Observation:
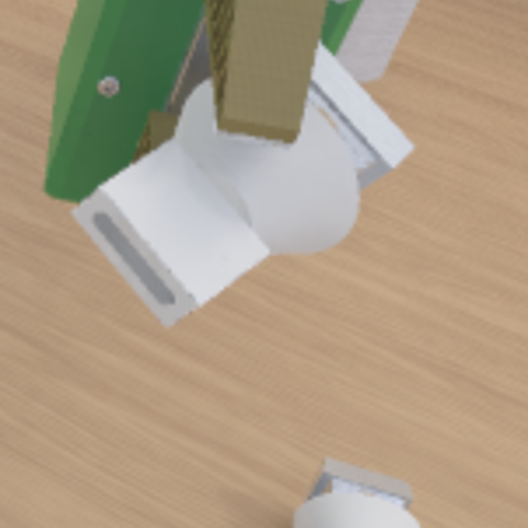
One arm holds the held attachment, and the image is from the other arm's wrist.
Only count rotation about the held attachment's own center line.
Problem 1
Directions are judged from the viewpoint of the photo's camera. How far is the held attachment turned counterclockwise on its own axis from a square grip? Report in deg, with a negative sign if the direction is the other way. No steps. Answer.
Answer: -21.8
